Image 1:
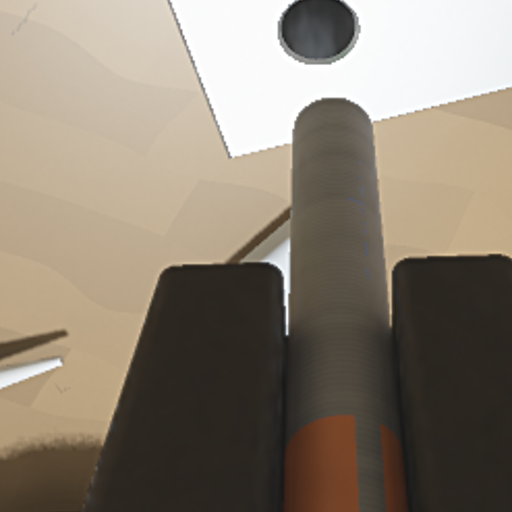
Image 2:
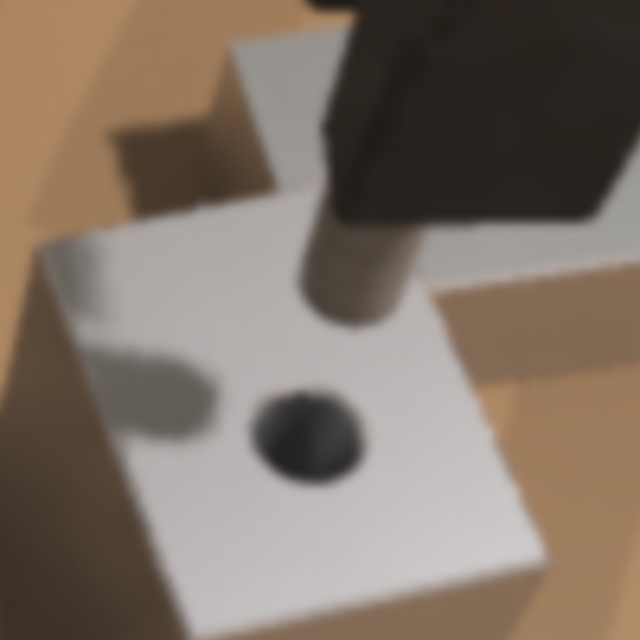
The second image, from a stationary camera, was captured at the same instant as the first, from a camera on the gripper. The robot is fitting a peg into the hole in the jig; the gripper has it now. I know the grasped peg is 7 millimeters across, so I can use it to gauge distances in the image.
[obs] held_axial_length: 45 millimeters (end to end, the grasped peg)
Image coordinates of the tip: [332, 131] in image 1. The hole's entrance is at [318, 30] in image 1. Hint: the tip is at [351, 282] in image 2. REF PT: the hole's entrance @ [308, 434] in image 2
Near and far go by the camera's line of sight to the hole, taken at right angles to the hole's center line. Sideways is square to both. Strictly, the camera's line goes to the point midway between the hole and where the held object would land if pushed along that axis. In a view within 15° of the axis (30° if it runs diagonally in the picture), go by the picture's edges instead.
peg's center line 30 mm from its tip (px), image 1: [341, 390]
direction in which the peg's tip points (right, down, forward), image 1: [-0.02, -0.45, 0.89]
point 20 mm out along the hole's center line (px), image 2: [368, 280]
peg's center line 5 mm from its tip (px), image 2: [364, 242]
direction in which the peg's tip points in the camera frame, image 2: [0.06, 0.47, 0.88]
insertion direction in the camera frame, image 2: [0.02, 0.50, 0.86]
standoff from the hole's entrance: 19.1 mm
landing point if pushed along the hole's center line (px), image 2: [294, 428]
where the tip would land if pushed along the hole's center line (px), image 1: [322, 22]
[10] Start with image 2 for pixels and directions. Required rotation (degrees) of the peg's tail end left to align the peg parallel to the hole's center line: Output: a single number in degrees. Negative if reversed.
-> -1
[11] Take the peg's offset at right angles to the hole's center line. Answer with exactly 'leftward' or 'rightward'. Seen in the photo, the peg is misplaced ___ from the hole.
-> leftward
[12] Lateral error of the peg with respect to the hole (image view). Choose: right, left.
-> Left
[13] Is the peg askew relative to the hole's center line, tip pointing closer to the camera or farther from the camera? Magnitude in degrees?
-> farther, 3 degrees
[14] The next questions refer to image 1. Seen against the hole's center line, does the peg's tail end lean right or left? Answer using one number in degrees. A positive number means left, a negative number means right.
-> 2
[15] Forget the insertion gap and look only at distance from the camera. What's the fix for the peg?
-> Move it away from the camera.
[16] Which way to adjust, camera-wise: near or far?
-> Far.
